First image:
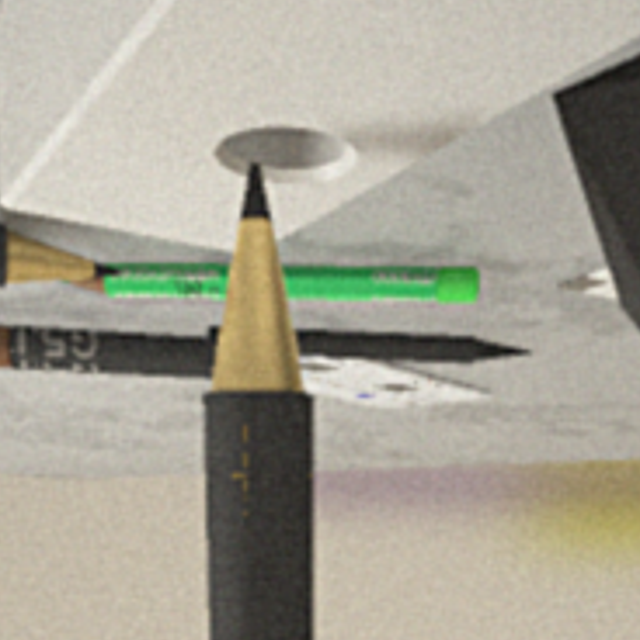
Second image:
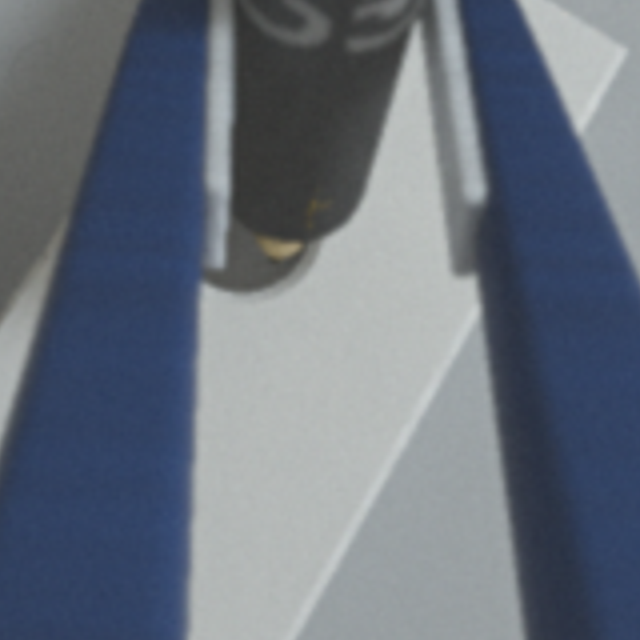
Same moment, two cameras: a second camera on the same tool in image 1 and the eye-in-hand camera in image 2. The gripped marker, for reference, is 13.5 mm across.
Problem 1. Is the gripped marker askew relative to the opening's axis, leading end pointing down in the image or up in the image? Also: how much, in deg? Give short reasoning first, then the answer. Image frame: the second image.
Leading end at [275, 256]
50 mm back along its center line: [312, 59]
If it were straight, that would be at [324, 96]
The difference has a component of 36.7 px up in the image
At about 12.77 px/mm, that's 36.7 / 12.77 = 2.9 mm
Its rear end leans asin(2.9 / 50) = 3° that way, so its leading end points down in the image
Final answer: Down, 3 deg
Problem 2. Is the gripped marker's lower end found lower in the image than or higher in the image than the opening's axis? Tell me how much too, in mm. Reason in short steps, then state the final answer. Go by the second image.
Leading end at [275, 256], opening at [241, 216]
Gap along the axis ≈ 2.5 mm
Pushed straight in, it lands at [273, 262]
Its miss has a component of 45.6 px down in the image
Scale that way ≈ 10.04 px/mm
Offset = 45.6 / 10.04 = 4.5 mm
Final answer: Lower, 4.5 mm
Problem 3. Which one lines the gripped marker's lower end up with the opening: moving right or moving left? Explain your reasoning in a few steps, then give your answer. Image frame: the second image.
Leading end at [275, 256], opening at [241, 216]
Gap along the axis ≈ 2.5 mm
Pushed straight in, it lands at [273, 262]
Its miss has a component of 32.1 px right
Scale that way ≈ 9.92 px/mm
Offset = 32.1 / 9.92 = 3.2 mm
Final answer: Left
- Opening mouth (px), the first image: [286, 157]
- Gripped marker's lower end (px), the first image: [254, 164]
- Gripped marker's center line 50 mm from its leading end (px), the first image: [261, 592]
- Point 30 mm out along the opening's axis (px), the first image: [283, 412]
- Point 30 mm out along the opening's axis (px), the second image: [261, 126]
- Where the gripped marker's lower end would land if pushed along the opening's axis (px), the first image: [255, 141]
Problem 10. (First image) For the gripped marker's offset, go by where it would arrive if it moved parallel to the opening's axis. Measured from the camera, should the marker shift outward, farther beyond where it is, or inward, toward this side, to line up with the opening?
Outward
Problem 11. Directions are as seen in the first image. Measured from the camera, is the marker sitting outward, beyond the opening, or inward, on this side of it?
Inward
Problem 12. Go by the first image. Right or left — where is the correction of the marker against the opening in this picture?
Right
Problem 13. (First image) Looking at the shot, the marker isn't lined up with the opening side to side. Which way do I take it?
Right
